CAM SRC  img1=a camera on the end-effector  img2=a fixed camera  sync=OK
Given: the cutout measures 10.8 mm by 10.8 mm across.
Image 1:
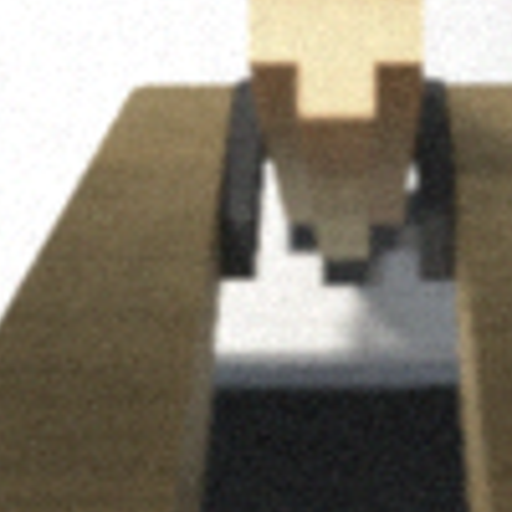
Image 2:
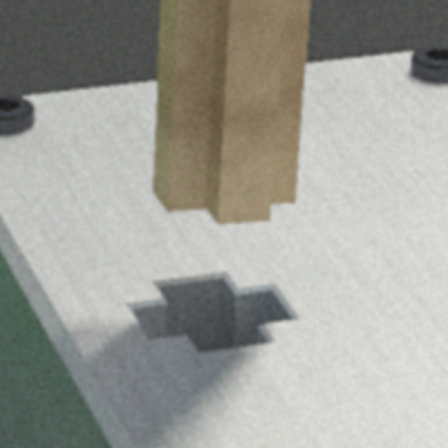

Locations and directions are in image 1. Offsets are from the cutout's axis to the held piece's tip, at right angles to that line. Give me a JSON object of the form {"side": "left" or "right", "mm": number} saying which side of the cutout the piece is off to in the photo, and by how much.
{"side": "left", "mm": 1.2}
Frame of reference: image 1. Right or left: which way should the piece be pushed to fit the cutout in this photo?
It should be pushed to the right.
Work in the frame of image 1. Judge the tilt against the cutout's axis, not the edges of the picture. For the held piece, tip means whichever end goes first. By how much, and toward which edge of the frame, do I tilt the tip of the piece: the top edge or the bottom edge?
3° toward the top edge
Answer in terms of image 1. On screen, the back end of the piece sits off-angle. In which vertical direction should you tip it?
Down
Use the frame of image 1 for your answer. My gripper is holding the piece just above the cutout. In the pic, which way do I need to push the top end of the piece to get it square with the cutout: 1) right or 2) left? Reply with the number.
1
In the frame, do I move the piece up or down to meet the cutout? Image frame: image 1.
down
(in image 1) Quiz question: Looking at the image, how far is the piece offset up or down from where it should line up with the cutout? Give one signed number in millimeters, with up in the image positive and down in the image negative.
+1.1 mm
